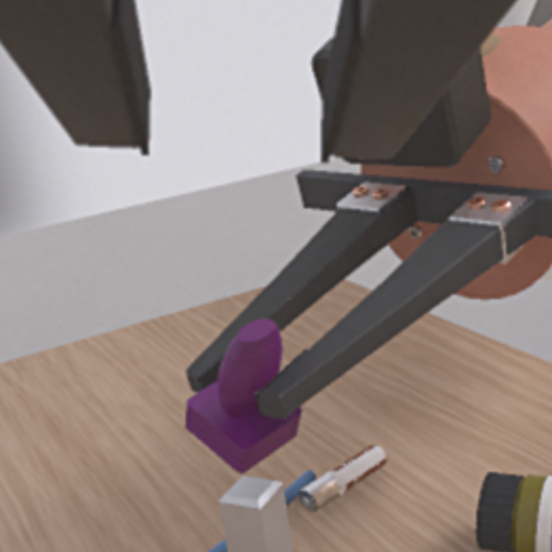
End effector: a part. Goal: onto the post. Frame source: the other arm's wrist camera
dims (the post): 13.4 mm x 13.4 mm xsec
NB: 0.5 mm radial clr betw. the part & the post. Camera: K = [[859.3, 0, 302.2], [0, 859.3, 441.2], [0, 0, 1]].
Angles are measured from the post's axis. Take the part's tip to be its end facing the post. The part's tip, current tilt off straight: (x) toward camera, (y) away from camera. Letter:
y
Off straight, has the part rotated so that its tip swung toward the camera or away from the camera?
Away from the camera
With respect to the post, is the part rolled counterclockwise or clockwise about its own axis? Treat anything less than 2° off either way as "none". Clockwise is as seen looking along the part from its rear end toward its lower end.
clockwise
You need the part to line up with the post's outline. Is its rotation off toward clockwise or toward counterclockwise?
It's off toward clockwise.
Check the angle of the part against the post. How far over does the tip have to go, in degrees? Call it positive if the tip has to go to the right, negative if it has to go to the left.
+12.3°
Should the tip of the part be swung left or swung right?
It should be swung right.
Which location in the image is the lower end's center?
(241, 430)
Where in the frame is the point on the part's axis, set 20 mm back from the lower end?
(249, 377)
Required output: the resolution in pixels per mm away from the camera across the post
1.8
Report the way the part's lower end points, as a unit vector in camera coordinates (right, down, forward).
[-0.15, 0.66, 0.73]
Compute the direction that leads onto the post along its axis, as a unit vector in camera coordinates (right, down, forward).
[0.12, 0.87, 0.47]
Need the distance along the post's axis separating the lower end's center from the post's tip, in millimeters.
17.8 mm
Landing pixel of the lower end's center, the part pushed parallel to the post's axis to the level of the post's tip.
(250, 486)
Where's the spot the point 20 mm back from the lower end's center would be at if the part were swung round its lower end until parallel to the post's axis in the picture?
(229, 363)
